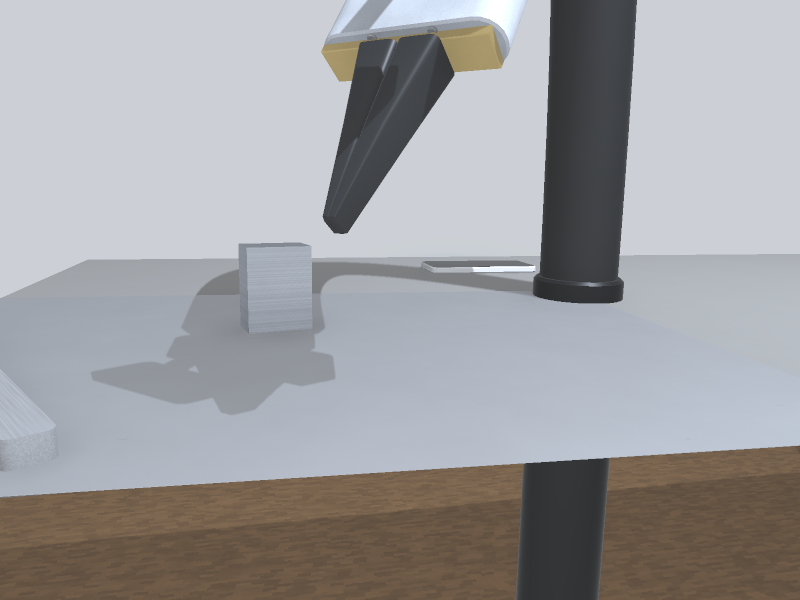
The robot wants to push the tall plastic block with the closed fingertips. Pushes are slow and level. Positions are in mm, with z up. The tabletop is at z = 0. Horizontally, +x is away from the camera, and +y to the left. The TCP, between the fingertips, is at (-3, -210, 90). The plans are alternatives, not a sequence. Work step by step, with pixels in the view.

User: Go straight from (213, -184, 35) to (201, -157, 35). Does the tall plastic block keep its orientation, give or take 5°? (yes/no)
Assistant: Center of mass: (275, 286)
Path: (329, 278) to (292, 280)
The line of the push goes through the center of mass.
That leaves almost no lever to turn it.
Answer: yes

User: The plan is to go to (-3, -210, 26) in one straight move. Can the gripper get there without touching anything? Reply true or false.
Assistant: Path of the gripper's tip: (334, 227) to (334, 369)
Height above the table: 90 mm to 26 mm
Nothing is in the way.
Answer: true

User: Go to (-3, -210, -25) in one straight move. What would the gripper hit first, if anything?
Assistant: Path of the gripper's tip: (334, 227) to (334, 473)
Height above the table: 90 mm to -25 mm
After 88 mm, a finger hits the table at (342, 422).
Answer: The table
